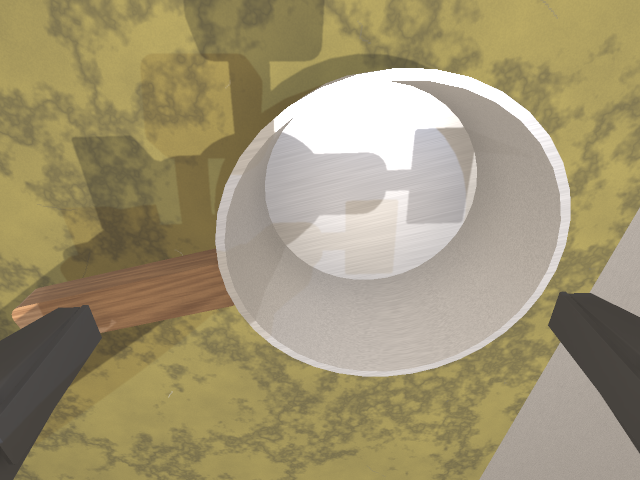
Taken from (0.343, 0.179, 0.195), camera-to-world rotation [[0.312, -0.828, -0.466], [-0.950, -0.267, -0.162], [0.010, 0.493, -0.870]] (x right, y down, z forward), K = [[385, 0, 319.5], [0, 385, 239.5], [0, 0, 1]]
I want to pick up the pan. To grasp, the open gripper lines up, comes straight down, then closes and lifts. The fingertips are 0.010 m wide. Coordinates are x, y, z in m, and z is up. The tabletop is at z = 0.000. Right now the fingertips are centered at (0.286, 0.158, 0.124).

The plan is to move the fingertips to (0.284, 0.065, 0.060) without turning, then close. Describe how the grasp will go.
It swings in the fingers, since they grip too far from its center of mass.

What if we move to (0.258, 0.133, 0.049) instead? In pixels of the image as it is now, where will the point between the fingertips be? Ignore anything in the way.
(354, 263)

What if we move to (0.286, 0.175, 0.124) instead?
(253, 297)

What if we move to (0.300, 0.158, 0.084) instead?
(335, 196)

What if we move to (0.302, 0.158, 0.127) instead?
(348, 265)

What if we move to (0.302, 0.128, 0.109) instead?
(452, 257)

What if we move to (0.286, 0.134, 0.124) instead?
(416, 337)

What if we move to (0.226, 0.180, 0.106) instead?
(207, 394)

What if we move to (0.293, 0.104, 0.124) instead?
(538, 345)
